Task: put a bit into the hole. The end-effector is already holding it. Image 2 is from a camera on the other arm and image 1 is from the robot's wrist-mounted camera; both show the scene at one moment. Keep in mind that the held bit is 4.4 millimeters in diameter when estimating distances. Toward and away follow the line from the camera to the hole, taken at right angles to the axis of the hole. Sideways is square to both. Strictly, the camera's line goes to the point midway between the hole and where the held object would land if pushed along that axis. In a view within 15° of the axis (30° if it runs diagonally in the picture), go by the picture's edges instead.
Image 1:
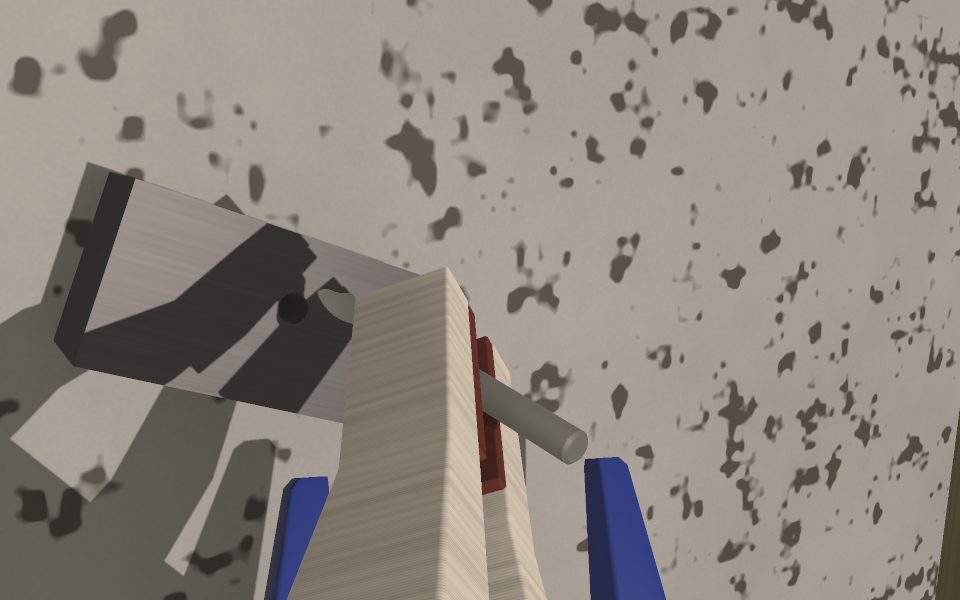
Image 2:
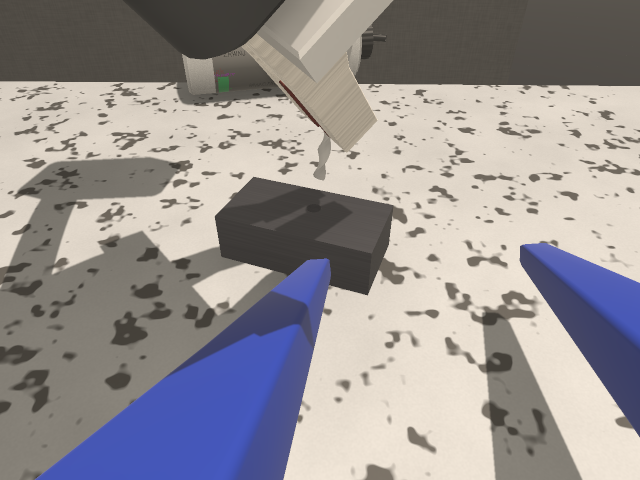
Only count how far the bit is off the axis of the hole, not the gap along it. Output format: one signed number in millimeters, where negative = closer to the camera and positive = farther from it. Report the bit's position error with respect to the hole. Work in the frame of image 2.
3.8
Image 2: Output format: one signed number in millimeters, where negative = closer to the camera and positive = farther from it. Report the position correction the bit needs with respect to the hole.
-3.8
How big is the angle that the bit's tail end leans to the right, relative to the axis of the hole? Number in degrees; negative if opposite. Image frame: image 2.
8
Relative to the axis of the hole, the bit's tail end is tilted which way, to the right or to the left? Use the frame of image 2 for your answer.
Right
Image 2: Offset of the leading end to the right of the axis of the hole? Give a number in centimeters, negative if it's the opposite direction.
0.18
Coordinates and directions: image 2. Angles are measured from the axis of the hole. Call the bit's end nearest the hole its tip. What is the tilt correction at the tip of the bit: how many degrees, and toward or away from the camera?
11° toward the camera
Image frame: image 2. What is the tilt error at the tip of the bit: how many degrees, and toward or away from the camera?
11° away from the camera
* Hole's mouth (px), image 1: (293, 308)
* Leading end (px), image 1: (328, 295)
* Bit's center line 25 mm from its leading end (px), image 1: (424, 354)
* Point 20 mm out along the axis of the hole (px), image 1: (344, 332)
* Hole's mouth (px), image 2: (313, 208)
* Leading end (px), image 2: (318, 177)
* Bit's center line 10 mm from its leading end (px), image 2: (323, 154)
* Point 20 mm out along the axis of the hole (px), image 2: (313, 157)
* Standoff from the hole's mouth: 1.03 cm
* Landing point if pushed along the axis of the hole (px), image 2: (318, 202)
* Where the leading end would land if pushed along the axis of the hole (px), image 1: (302, 285)
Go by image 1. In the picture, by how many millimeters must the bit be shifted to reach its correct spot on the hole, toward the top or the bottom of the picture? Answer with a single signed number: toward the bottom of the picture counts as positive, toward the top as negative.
+4.2 mm
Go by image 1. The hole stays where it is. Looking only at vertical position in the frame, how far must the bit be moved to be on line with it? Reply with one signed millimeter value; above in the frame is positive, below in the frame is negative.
-4.2 mm
